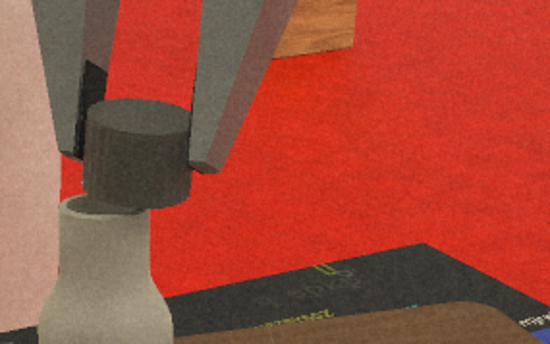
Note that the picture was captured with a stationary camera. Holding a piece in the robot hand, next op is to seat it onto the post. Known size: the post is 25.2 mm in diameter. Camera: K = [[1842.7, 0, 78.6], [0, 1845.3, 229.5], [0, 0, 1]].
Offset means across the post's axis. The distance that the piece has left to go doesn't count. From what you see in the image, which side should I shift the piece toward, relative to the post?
The left

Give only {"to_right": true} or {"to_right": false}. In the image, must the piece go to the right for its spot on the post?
{"to_right": false}

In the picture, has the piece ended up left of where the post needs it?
No

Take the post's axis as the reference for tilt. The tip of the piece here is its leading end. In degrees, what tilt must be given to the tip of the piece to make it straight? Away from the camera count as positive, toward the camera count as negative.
-6°

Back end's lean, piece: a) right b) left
a
